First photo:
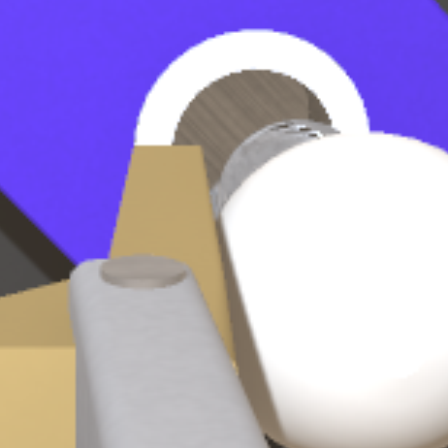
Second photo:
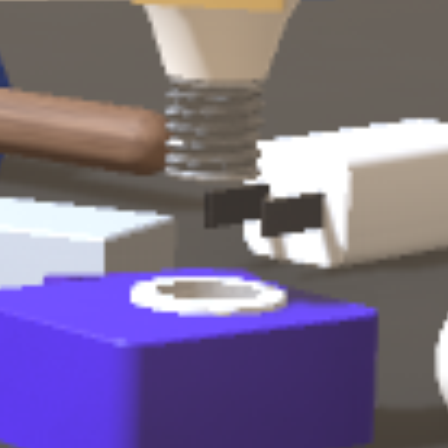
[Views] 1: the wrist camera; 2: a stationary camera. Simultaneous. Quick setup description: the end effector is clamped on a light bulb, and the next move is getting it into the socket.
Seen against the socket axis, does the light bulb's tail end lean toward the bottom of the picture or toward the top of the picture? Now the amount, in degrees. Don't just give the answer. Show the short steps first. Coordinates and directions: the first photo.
Leading end at (294, 195)
30 mm back along its center line: (365, 302)
If it were straight, that would be at (364, 302)
The difference has a component of 0.7 px toward the top of the picture
At about 13.19 px/mm, that's 0.7 / 13.19 = 0.1 mm
Its tail end leans asin(0.1 / 30) = 0° that way
Answer: 0°
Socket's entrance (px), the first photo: (253, 150)
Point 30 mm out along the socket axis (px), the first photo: (311, 240)
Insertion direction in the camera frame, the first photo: [-0.09, -0.29, 0.95]
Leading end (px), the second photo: (213, 175)
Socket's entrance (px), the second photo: (208, 291)
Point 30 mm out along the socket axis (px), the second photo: (215, 76)
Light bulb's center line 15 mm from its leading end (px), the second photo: (216, 67)
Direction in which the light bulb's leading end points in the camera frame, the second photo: [-0.04, 0.97, 0.26]
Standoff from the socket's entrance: 16.1 mm
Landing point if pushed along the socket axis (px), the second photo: (209, 289)
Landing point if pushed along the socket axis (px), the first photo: (264, 150)
